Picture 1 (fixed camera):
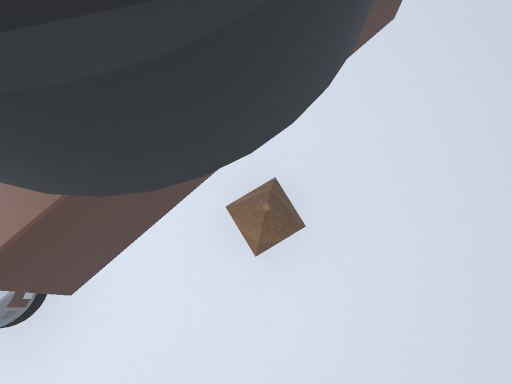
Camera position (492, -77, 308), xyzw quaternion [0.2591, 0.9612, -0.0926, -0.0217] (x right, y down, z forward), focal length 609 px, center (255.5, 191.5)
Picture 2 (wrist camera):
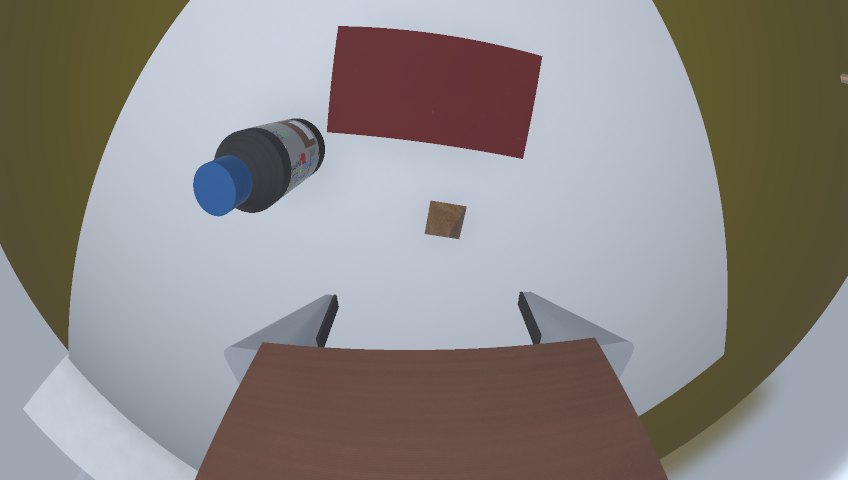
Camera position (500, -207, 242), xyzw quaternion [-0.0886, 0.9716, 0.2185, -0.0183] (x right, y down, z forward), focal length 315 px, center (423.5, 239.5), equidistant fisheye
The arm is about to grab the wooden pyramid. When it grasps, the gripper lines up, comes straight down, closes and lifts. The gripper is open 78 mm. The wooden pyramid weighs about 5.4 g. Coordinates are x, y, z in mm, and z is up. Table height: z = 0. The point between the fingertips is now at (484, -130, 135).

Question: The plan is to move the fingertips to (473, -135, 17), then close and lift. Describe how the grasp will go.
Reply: The fingers miss it, and close on air.
